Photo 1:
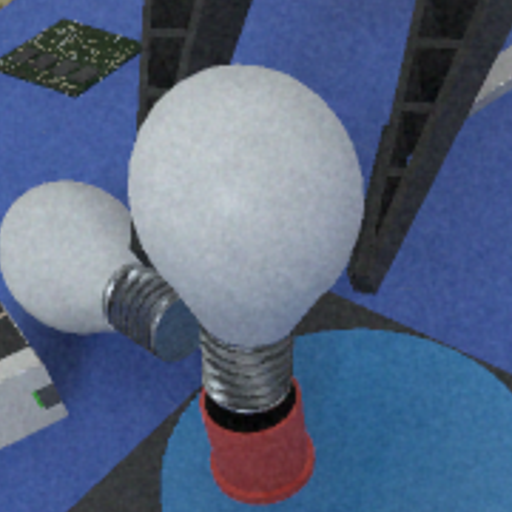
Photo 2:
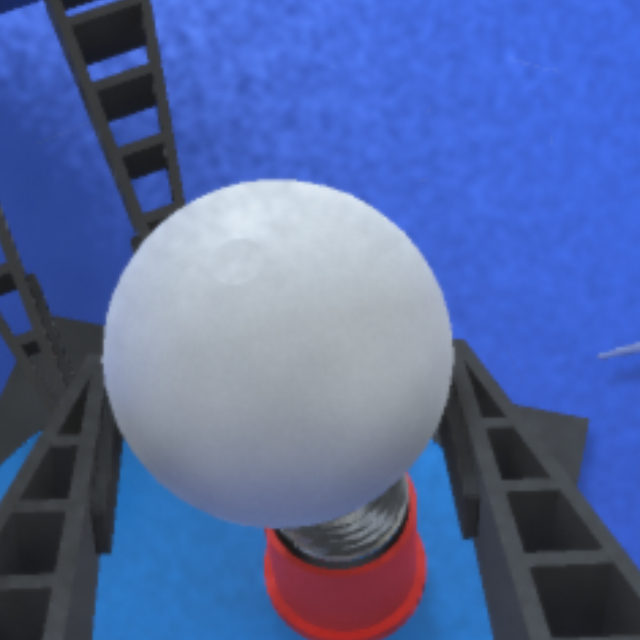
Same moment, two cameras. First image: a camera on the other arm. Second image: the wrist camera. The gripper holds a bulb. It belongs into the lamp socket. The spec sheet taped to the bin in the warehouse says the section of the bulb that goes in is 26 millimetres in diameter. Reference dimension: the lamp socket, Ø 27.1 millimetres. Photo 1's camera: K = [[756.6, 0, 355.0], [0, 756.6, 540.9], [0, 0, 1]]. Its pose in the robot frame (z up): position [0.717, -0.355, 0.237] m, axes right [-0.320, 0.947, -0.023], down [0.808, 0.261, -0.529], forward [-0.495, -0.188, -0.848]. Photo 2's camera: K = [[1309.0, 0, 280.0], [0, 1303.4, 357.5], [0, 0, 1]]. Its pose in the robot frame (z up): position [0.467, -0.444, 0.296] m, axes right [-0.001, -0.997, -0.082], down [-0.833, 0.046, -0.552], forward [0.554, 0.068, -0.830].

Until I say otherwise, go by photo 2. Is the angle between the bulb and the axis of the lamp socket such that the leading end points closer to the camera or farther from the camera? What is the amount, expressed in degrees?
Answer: farther, 4°
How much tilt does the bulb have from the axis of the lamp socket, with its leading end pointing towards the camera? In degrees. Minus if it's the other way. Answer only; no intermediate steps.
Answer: -4
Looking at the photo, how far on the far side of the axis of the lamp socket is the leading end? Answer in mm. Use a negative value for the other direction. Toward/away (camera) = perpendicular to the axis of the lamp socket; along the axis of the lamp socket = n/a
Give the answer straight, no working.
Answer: -1.5
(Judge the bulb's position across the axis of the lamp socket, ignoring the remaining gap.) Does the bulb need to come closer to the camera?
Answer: No.
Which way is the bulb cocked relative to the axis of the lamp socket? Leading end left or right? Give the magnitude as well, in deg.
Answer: right, 8°
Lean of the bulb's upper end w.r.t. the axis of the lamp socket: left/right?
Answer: left
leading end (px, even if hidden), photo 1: (247, 383)
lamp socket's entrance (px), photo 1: (250, 397)
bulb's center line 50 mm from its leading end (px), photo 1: (248, 229)
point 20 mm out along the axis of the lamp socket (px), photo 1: (240, 346)
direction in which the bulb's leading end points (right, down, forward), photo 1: [-0.12, 0.55, 0.83]
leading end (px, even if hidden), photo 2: (342, 500)
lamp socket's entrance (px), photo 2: (338, 504)
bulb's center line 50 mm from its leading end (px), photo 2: (288, 377)
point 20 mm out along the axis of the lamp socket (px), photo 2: (333, 453)
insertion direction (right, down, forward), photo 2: [0.08, 0.55, 0.83]
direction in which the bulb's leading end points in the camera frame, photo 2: [0.21, 0.48, 0.85]
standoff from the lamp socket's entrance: 4.5 mm
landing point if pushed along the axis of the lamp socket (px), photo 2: (343, 511)
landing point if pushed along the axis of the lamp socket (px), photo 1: (249, 393)
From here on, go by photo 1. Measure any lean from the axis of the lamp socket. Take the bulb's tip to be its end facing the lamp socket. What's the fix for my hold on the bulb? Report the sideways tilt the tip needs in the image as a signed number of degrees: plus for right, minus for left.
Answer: 8°
